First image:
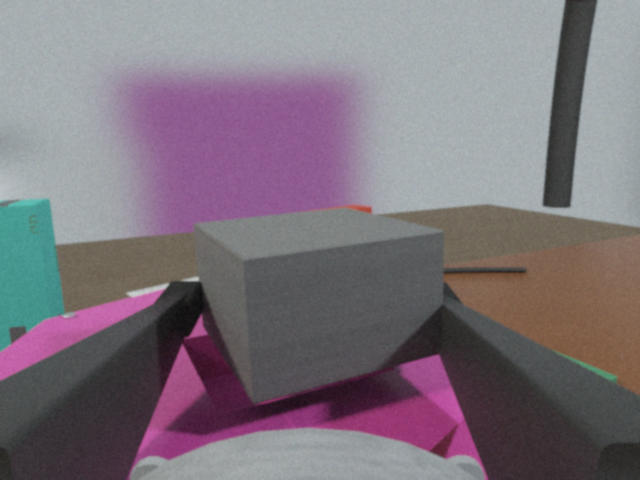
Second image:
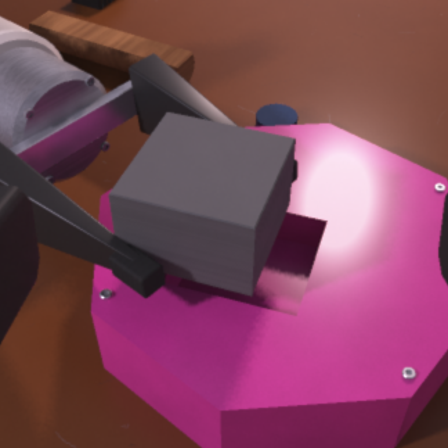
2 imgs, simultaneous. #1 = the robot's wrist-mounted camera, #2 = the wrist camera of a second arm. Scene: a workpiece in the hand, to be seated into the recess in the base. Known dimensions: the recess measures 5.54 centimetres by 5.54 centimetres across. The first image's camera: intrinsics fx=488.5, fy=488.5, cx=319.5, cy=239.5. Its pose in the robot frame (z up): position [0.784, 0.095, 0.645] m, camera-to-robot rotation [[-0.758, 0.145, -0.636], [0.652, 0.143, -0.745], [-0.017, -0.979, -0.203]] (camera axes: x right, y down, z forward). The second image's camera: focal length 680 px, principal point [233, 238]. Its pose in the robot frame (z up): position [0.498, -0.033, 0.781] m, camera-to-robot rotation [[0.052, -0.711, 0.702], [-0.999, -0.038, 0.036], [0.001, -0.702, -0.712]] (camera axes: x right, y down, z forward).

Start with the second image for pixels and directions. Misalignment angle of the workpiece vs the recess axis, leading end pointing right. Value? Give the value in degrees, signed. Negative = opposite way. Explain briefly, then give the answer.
Leading end at [208, 232]
30 mm back along its center line: [207, 175]
If it were straight, that would be at [205, 176]
The difference has a component of 1.1 px right
At about 2.64 px/mm, that's 1.1 / 2.64 = 0.4 mm
Its upper end leans asin(0.4 / 30) = 1° that way, so its leading end points left
So: -1

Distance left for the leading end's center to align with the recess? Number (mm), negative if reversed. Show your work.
Leading end at [208, 232], recess at [248, 250]
Gap along the axis ≈ 10.0 mm
Pushed straight in, it lands at [208, 249]
Its miss has a component of 40.3 px left
Scale that way ≈ 2.38 px/mm
Offset = 40.3 / 2.38 = 16.9 mm
So: -16.9

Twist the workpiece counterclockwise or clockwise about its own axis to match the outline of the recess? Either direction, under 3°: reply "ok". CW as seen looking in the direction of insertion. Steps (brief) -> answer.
Across its leading end, its midline runs from [147, 217] to [270, 247]
Matched to the recess, that would run from [147, 218] to [270, 247]
So it's rolled about 0°
So: ok

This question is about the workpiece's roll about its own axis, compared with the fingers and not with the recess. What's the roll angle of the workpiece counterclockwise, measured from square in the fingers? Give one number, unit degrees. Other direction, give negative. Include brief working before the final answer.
Across its leading end, its midline runs from [147, 217] to [270, 247]
Square in the fingers, that would run from [163, 202] to [257, 265]
So it's rolled about 24° counterclockwise
So: 24
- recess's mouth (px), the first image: [279, 353]
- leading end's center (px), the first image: [312, 340]
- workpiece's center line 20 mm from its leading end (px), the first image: [309, 277]
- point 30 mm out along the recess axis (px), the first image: [276, 266]
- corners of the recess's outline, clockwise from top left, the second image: [208, 194], [327, 220], [296, 316], [162, 282]
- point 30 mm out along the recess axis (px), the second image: [250, 196]
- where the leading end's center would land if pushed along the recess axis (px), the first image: [312, 370]
